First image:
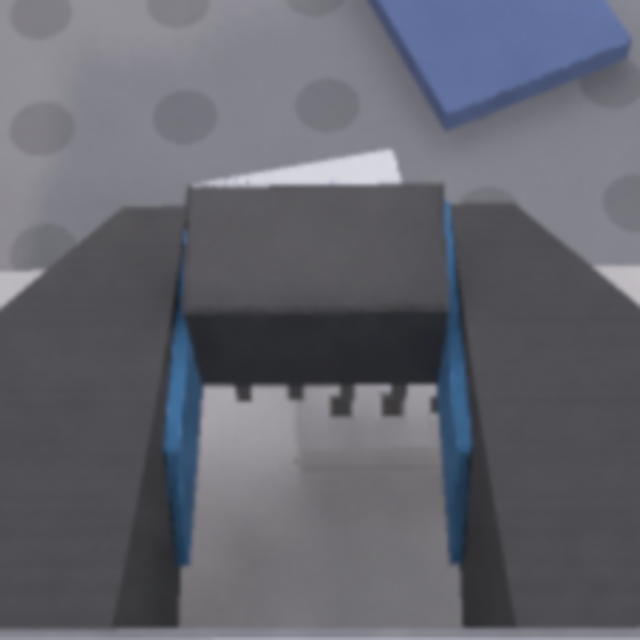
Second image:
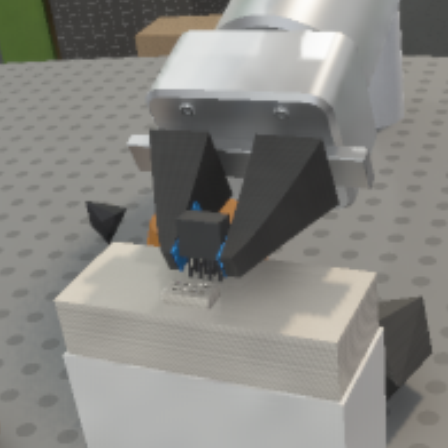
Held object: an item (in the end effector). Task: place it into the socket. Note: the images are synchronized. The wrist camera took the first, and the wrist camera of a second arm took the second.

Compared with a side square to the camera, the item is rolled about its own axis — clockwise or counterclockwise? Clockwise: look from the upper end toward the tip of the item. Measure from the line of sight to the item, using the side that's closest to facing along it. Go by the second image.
Clockwise

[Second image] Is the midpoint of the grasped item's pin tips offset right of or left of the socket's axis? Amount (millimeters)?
Right, 6 mm

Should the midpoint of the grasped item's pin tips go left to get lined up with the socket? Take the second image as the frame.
Yes

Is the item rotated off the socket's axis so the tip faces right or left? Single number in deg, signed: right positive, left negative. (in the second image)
-3

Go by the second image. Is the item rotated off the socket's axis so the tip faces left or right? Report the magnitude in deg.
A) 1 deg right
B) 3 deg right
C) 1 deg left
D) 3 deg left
D

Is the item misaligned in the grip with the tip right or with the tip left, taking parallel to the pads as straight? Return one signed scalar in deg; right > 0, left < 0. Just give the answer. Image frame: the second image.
0

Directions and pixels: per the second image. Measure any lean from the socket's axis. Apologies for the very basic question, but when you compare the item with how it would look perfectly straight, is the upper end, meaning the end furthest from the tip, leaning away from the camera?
Yes

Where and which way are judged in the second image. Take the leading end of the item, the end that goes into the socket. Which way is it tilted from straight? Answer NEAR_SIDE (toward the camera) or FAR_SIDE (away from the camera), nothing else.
NEAR_SIDE

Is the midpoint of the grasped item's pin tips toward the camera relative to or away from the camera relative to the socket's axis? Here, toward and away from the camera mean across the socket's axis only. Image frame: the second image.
Toward

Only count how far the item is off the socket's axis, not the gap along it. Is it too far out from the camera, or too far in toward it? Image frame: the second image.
Too far in toward the camera, 2 mm.

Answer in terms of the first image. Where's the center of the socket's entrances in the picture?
(415, 382)

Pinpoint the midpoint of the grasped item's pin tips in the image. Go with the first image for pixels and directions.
(321, 369)

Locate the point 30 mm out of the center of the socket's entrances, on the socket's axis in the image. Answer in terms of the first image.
(435, 154)

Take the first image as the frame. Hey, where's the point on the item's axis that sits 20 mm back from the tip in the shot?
(315, 254)

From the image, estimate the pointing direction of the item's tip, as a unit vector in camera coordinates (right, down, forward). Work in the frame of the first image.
[0.03, 0.38, 0.92]

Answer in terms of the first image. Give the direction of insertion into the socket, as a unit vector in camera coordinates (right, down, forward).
[0.03, 0.48, 0.88]

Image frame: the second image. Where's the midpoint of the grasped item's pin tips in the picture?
(208, 276)

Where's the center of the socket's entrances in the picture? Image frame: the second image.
(190, 287)

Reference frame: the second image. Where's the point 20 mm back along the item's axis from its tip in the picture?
(202, 219)

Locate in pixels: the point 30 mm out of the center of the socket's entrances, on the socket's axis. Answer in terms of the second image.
(176, 206)

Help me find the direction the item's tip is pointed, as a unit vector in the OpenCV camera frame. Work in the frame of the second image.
[0.11, 0.87, 0.49]

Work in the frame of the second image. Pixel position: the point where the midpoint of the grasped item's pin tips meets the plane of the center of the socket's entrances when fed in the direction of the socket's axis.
(209, 288)

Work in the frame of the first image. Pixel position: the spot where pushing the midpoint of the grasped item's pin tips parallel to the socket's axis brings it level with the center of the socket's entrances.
(322, 396)
